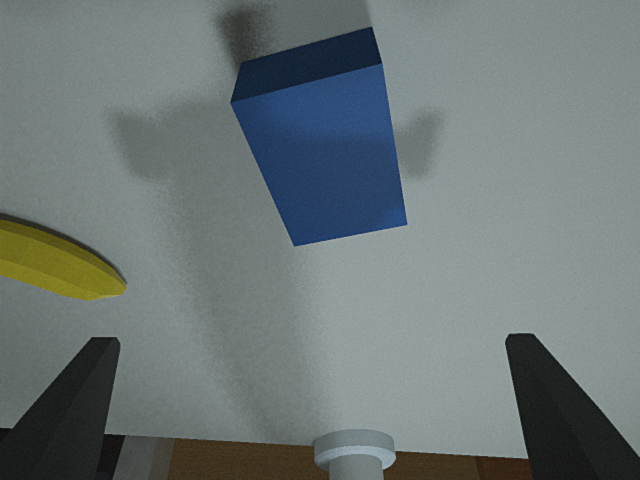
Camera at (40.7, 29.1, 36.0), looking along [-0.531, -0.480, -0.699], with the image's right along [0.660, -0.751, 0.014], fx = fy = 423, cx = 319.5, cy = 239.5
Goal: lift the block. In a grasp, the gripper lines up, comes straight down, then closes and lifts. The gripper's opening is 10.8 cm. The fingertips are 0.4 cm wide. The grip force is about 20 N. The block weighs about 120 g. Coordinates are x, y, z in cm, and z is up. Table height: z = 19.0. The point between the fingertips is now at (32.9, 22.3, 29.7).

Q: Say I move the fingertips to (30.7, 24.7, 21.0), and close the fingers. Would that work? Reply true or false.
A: false

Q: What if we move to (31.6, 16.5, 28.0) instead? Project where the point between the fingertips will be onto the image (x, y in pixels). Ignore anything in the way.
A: (405, 364)
